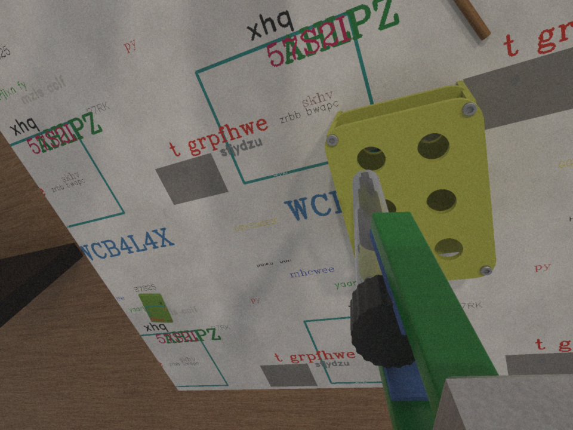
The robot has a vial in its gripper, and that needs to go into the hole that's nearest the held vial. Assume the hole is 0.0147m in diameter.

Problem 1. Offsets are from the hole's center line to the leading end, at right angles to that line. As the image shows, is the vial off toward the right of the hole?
No

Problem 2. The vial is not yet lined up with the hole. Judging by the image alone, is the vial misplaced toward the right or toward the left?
Toward the left

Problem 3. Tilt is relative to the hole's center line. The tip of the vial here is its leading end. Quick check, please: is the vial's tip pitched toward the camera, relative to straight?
No

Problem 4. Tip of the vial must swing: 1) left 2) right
2

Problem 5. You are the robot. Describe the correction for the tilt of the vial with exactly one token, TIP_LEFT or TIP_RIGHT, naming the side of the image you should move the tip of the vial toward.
TIP_RIGHT
